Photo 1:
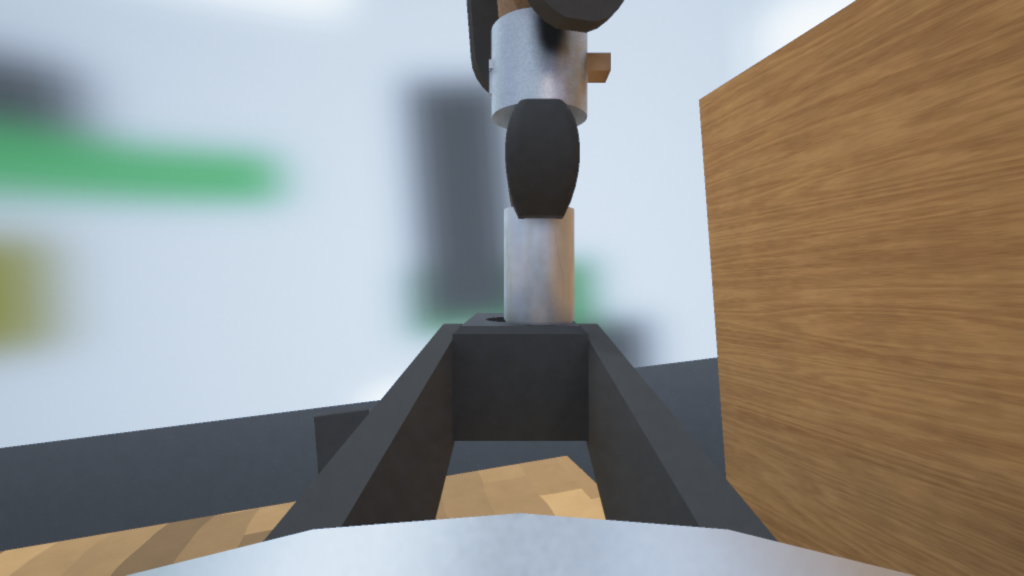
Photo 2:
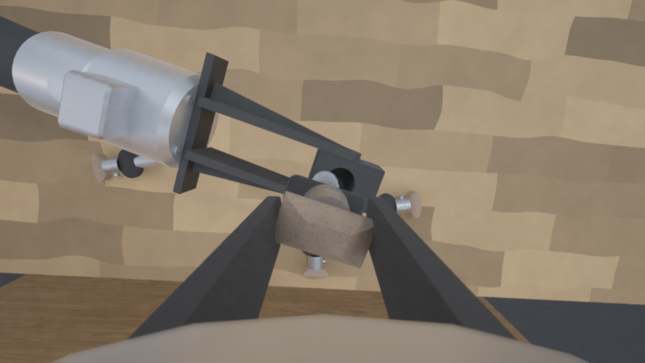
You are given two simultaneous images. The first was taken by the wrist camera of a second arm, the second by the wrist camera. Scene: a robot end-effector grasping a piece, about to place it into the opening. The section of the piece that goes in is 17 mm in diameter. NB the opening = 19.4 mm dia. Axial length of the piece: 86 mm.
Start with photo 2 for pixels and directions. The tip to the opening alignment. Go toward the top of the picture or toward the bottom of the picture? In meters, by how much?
0.0008 m up
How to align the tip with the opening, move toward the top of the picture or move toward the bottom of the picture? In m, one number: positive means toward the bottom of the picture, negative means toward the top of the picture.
-0.0008
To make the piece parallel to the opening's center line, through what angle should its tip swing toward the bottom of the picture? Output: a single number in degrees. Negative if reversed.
0
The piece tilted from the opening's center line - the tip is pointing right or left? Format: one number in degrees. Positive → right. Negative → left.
0
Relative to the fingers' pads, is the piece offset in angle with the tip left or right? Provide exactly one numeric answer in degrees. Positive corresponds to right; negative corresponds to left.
0
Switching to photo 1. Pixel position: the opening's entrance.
(522, 319)
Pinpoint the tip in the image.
(539, 321)
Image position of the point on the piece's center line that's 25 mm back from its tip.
(539, 218)
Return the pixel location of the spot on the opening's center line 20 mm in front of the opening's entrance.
(523, 242)
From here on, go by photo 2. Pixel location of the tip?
(324, 183)
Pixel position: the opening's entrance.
(339, 182)
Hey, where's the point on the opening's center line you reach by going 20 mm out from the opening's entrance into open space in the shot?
(341, 190)
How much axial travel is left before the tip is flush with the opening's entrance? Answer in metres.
0.0001 m
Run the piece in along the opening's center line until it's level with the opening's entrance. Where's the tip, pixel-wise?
(324, 183)
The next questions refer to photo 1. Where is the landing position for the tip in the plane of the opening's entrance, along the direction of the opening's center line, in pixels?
(539, 322)
